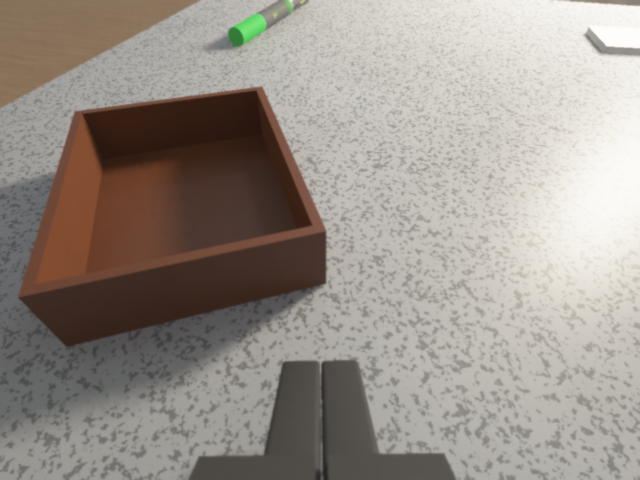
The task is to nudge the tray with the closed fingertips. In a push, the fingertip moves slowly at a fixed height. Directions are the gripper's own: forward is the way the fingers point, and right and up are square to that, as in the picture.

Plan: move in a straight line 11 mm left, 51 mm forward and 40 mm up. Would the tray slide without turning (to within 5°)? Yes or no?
No

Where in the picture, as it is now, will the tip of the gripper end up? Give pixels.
[292, 225]

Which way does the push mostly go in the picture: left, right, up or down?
up

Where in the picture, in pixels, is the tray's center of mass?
[188, 196]
